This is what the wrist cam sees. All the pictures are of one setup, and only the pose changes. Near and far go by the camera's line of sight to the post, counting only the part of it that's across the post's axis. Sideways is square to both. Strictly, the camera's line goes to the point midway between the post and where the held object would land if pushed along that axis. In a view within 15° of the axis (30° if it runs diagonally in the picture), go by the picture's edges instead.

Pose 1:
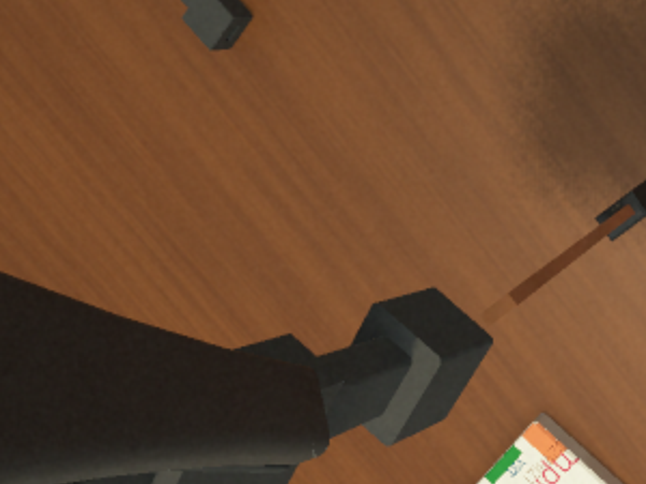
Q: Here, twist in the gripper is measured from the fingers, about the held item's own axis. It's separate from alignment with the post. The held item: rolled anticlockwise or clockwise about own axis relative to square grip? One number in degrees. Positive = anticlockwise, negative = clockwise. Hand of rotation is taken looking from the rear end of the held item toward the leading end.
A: 31.1
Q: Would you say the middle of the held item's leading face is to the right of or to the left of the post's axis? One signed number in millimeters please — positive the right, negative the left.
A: 0.0
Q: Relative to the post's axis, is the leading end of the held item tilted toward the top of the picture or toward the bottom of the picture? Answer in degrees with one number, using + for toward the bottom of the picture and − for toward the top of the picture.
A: 7.1
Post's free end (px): (497, 310)

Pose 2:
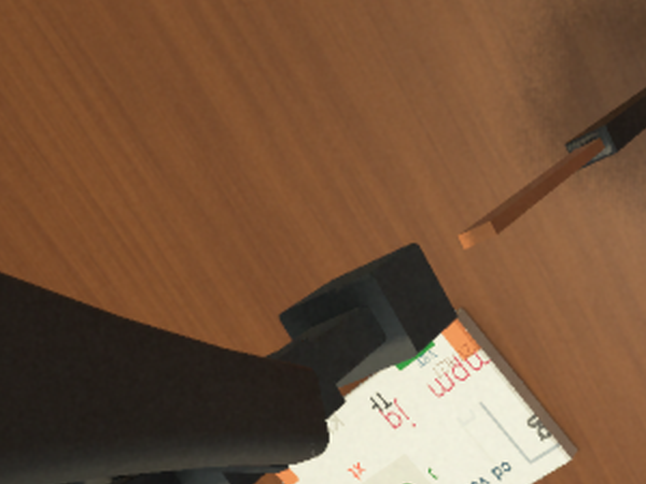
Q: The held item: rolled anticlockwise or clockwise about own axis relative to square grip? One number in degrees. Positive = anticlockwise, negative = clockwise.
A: 0.0
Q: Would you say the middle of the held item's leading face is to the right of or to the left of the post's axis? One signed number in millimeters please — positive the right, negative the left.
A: 0.0
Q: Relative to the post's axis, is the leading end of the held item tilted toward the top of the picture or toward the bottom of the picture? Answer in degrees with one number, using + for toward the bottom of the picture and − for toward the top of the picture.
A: 0.0
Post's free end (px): (477, 235)

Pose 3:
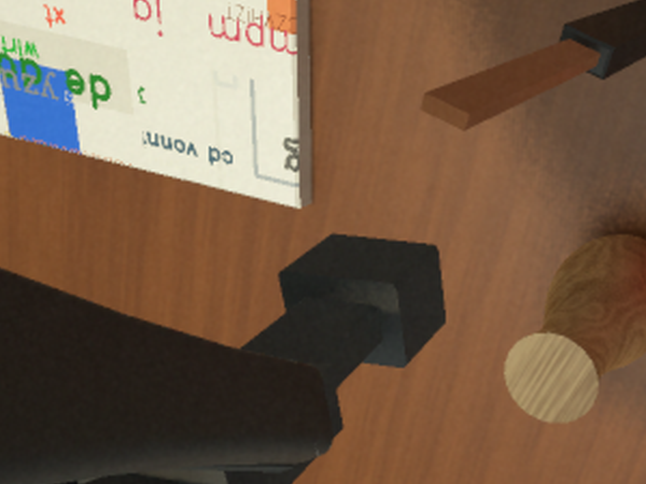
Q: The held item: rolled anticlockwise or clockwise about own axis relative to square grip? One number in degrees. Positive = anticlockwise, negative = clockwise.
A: -27.4
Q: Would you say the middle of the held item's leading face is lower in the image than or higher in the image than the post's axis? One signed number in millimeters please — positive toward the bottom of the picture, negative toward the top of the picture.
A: 14.0
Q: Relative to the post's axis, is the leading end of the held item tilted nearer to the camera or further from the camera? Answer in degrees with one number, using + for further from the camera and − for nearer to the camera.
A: -2.2
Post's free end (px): (444, 111)

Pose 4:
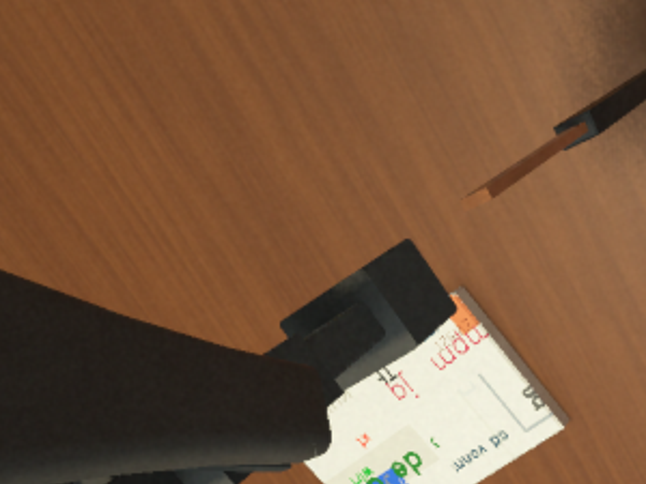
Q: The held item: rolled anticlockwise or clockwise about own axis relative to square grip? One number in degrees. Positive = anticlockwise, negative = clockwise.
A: 6.8
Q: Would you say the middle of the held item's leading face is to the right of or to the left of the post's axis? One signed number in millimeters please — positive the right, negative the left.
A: 11.8
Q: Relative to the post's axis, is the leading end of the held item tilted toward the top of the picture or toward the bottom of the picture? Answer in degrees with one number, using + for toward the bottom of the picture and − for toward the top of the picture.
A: 0.0
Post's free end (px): (475, 199)

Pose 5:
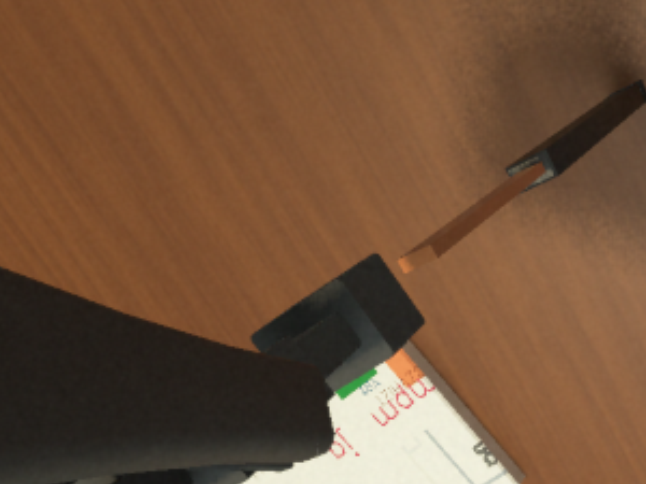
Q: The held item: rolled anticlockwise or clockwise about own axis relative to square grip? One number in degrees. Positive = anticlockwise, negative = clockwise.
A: 6.5
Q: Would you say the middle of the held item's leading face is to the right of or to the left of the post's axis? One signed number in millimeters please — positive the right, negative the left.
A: 1.1
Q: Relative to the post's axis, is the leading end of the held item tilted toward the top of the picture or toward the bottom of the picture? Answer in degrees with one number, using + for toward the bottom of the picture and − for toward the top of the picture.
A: 1.6
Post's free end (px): (417, 259)
